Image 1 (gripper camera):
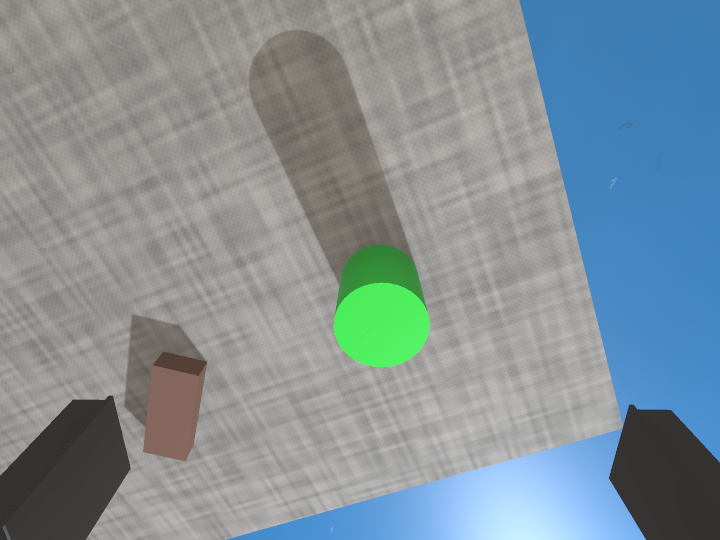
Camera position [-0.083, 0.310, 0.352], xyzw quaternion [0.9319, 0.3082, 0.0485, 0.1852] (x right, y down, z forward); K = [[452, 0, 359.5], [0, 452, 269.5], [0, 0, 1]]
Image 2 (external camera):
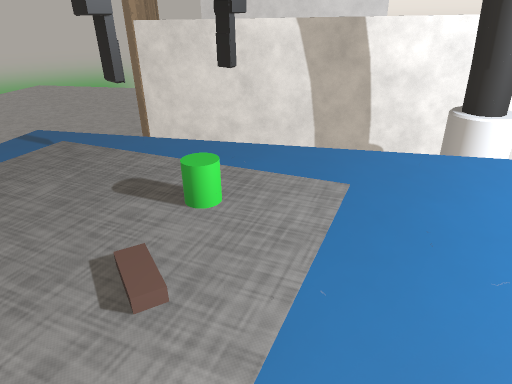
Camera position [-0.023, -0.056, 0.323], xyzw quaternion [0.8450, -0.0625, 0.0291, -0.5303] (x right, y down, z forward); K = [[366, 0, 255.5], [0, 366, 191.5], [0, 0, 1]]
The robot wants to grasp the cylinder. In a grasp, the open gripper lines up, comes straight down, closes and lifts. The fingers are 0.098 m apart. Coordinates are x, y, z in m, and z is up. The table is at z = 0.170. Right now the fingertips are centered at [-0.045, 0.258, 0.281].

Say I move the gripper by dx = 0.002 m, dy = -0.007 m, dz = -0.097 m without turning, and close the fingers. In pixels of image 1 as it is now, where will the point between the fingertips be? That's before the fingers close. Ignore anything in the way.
[362, 277]

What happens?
It's held firmly, and lifts cleanly.

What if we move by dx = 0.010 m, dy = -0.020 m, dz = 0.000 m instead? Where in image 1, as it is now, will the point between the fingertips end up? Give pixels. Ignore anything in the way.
[349, 518]

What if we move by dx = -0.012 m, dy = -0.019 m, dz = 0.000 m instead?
[262, 467]

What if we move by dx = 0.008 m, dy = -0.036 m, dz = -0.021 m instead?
[314, 480]
